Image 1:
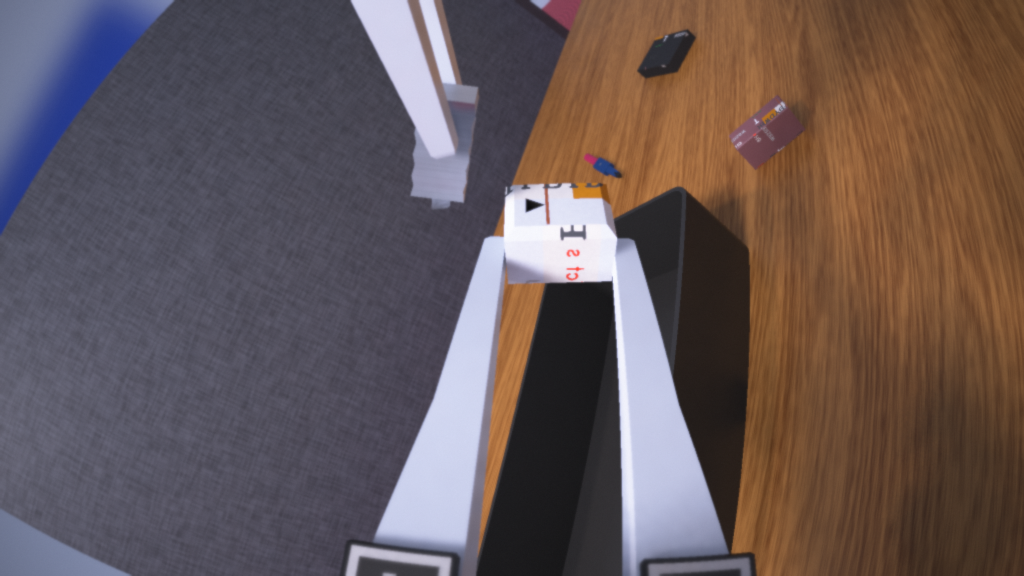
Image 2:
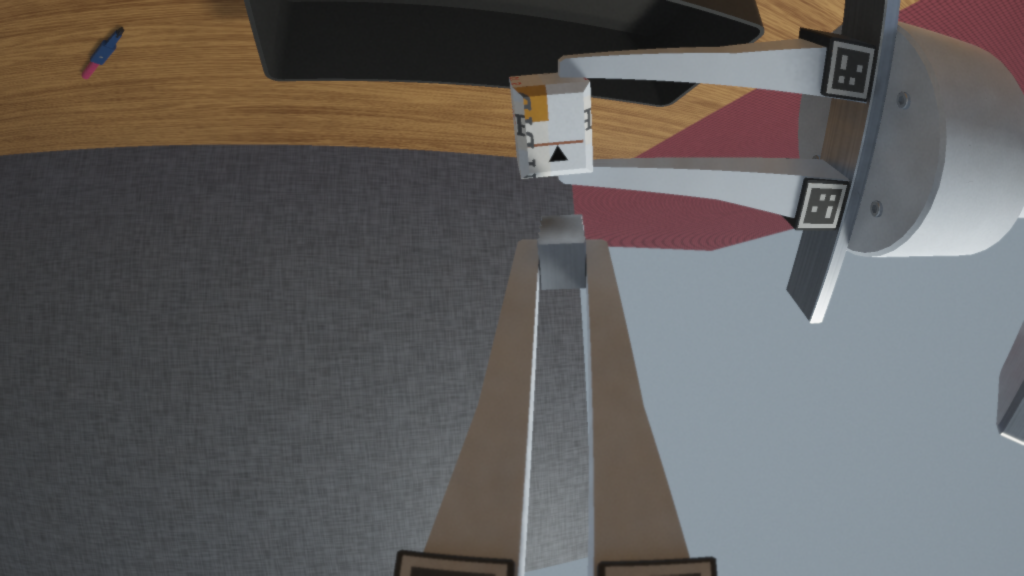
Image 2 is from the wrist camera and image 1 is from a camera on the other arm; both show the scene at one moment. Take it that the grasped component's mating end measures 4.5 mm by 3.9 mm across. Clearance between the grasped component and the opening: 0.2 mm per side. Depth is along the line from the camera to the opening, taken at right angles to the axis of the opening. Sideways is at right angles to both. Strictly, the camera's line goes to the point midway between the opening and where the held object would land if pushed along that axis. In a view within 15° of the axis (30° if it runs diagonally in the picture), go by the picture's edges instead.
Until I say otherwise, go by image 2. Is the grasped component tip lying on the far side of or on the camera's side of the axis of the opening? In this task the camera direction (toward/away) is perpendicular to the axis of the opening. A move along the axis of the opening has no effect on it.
Far side

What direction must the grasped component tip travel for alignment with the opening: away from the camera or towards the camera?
Towards

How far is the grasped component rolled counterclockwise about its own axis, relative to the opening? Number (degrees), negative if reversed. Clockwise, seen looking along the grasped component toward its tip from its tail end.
0

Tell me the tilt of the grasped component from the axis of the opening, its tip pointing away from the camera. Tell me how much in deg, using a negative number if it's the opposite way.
14

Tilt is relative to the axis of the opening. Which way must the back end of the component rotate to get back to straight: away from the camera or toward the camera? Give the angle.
Away from the camera, 14°
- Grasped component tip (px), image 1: (438, 207)
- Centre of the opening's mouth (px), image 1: (532, 205)
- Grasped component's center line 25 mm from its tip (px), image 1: (448, 104)
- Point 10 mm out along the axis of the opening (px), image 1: (530, 169)
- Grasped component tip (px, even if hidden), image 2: (562, 230)
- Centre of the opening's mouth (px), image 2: (558, 155)
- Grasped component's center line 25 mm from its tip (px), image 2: (562, 262)
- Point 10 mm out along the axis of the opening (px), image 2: (564, 170)
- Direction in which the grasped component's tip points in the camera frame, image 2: [0.09, -0.39, 0.92]
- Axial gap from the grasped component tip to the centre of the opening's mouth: 1 mm
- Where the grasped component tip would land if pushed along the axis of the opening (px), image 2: (562, 229)
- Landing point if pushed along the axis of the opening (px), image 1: (438, 209)

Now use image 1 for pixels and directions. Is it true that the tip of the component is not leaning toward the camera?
No
